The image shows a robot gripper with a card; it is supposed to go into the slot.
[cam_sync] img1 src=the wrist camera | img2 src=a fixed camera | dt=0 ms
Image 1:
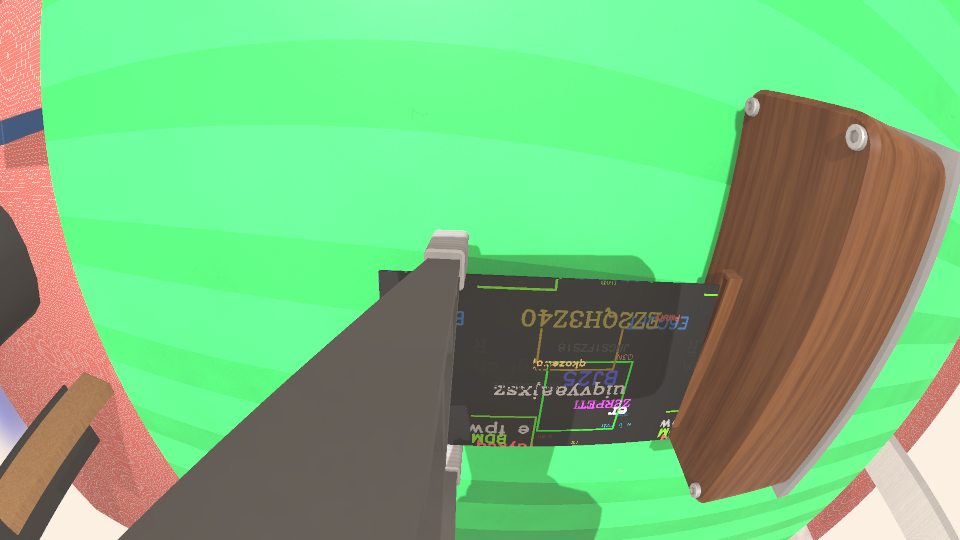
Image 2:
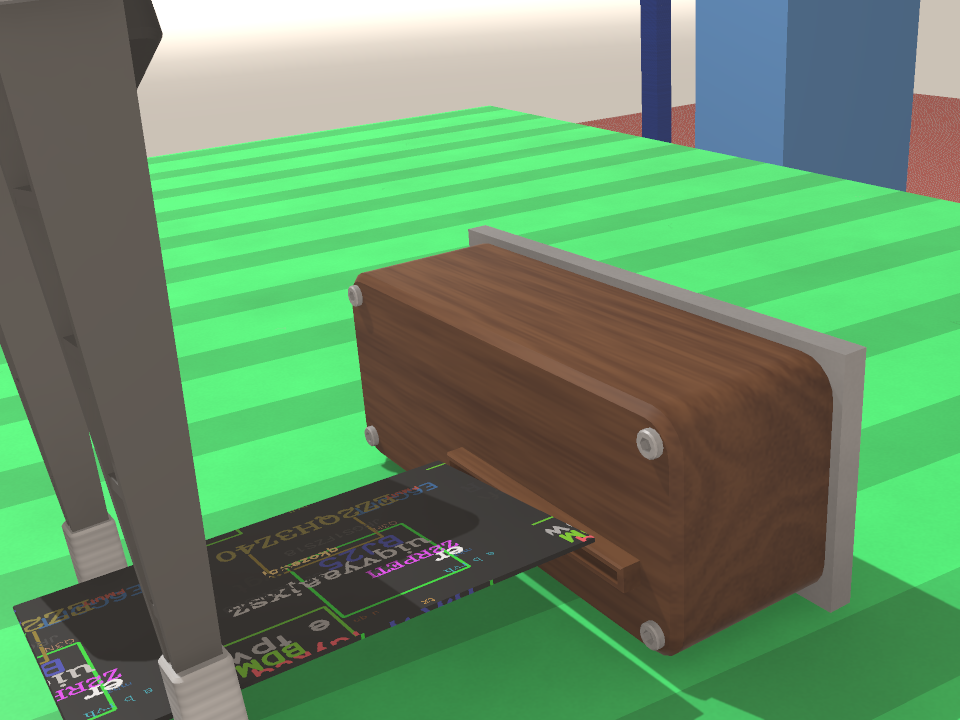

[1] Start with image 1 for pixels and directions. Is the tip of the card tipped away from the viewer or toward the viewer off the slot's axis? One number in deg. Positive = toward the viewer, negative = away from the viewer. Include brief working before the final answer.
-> Tip at (693, 370)
50 mm back along its center line: (524, 373)
If it were straight, that would be at (523, 375)
The difference has a component of 0.2 px toward the viewer
At about 0.51 px/mm, that's 0.2 / 0.51 = 0.4 mm
Its back end leans asin(0.4 / 50) = 0° that way
So: 0

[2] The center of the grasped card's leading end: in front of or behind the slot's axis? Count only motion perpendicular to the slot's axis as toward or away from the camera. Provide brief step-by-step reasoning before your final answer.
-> Image 1: tip at (693, 370), slot at (694, 358)
Image 2: tip at (509, 496), slot at (524, 516)
Let g be the gap along the axis, d the offset away from image 1's camera, and s the offset downward in image 1
s ≈ 3.5 mm
In image 1 it looks 0.5 mm out along the axis: 0.85 g + 0.53 d - 0.01 s = 0.5
In image 2 it looks -4.5 mm across the axis (down is positive): 0.99 d - 0.14 s = -4.5
Solving: g = 3.2 mm, d = -4.1 mm
So: in front

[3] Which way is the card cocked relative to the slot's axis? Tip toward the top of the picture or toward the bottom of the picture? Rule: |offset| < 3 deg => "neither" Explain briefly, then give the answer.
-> Tip at (693, 370)
50 mm back along its center line: (524, 373)
If it were straight, that would be at (523, 375)
The difference has a component of 1.5 px toward the top of the picture
At about 3.83 px/mm, that's 1.5 / 3.83 = 0.4 mm
Its back end leans asin(0.4 / 50) = 0° that way
So: neither

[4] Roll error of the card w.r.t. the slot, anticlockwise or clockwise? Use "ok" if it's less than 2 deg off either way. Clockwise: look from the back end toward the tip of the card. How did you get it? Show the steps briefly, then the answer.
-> Across its tip, its midline runs from (667, 435) to (718, 289)
Matched to the slot, that would run from (664, 428) to (724, 295)
So it's rolled about 7° anticlockwise
So: anticlockwise
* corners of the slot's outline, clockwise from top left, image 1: (723, 275), (727, 280), (667, 423), (665, 417)
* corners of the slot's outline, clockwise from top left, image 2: (449, 460), (617, 571), (617, 584), (450, 470)
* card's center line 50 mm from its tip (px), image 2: (262, 588)
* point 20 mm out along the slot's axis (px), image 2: (436, 551)
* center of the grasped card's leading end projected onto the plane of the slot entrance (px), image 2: (522, 491)
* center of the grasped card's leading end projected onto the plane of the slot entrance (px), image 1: (702, 370)

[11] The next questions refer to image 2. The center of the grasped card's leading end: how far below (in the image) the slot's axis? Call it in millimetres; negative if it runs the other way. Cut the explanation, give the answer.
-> -4.6

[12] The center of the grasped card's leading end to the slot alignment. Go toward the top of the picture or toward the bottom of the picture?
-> down
